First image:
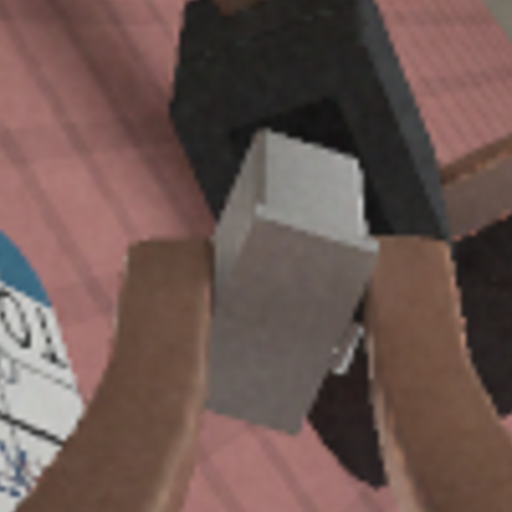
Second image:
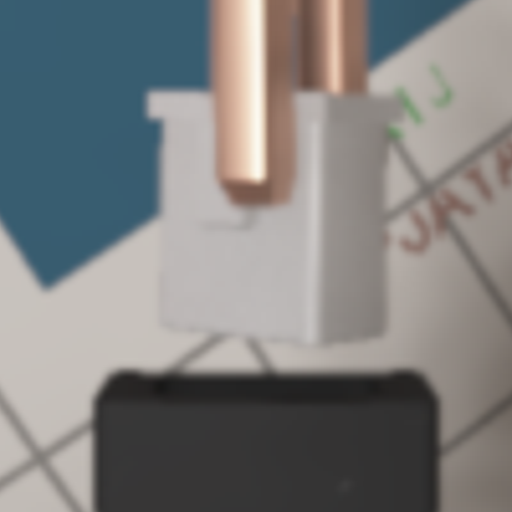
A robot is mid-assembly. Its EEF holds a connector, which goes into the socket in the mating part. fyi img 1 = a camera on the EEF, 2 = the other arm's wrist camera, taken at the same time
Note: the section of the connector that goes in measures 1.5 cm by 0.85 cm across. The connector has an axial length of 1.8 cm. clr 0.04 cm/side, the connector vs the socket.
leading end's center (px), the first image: [277, 222]
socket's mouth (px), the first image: [314, 194]
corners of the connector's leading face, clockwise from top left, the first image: [258, 126], [362, 159], [295, 313], [193, 282]
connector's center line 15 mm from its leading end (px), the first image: [276, 312]
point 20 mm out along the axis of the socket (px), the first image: [319, 317]
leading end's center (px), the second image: [270, 333]
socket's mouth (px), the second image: [266, 386]
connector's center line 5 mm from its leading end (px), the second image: [271, 265]
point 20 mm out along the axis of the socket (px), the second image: [266, 107]
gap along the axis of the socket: 3.5 mm
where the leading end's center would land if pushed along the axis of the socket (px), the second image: [270, 380]
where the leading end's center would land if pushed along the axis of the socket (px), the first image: [277, 202]
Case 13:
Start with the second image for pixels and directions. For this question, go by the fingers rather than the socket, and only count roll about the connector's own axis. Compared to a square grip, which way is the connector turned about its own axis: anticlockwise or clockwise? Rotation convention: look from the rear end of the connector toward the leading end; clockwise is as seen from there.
clockwise
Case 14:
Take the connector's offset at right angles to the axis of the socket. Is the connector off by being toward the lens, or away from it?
Away from the lens, 3.1 mm.
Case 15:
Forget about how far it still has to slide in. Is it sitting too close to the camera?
No
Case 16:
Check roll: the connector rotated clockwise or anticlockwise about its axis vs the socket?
clockwise
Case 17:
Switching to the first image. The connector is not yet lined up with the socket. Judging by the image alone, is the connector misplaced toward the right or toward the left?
Toward the left
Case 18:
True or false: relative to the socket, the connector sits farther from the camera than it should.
True
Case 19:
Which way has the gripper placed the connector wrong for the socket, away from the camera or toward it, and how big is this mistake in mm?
Away from the camera, 0.7 mm.
